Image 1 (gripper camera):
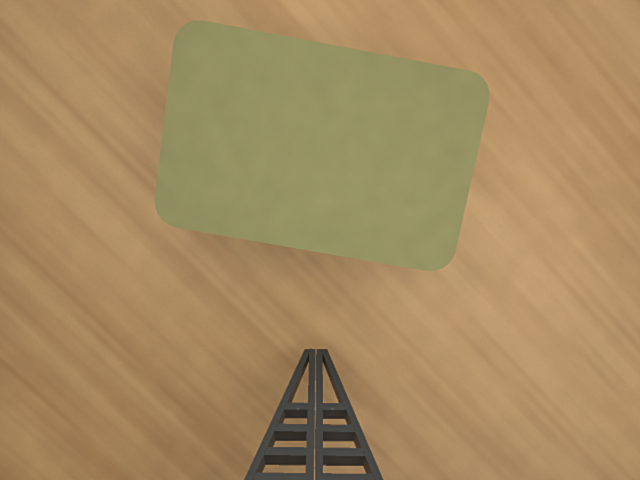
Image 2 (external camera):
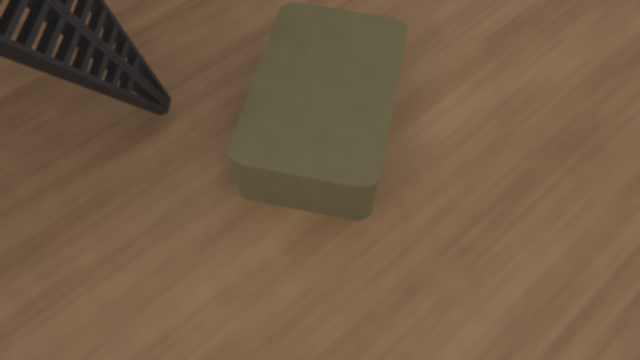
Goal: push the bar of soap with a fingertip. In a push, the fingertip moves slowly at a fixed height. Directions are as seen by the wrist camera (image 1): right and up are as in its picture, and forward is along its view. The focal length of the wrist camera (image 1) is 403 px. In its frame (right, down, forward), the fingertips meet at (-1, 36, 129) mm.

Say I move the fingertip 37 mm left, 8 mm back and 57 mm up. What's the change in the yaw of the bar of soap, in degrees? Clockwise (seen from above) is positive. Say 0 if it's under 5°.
18

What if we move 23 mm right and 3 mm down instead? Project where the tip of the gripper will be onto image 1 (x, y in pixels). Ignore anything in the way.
(386, 362)
